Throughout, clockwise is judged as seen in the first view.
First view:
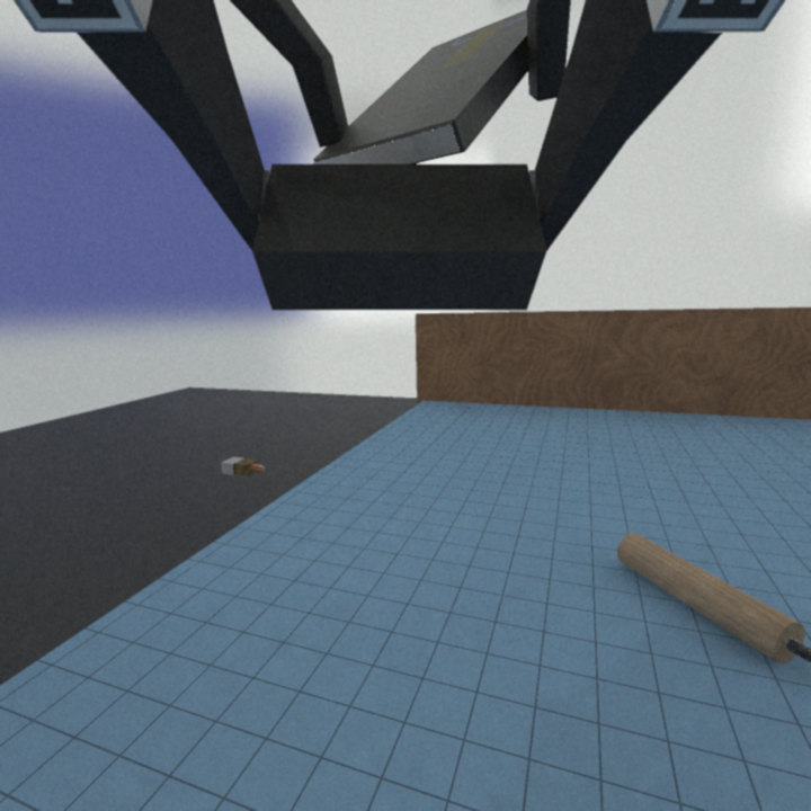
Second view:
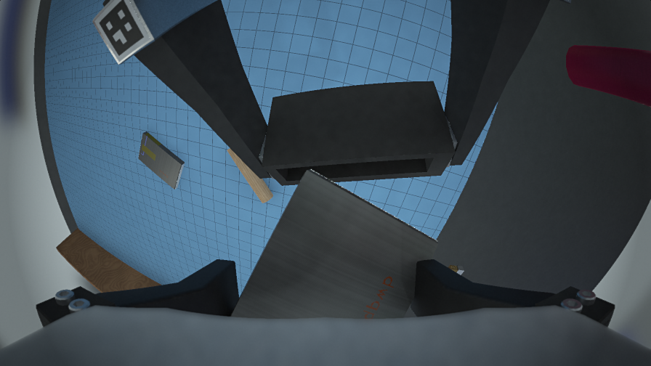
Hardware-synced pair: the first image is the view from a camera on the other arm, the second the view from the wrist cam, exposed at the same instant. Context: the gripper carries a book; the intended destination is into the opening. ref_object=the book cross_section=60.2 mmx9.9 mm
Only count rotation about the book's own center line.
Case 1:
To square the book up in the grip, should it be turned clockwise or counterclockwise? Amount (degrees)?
14° clockwise
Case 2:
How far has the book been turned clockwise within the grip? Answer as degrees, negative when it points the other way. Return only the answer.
-14
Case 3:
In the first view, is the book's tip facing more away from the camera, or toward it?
toward
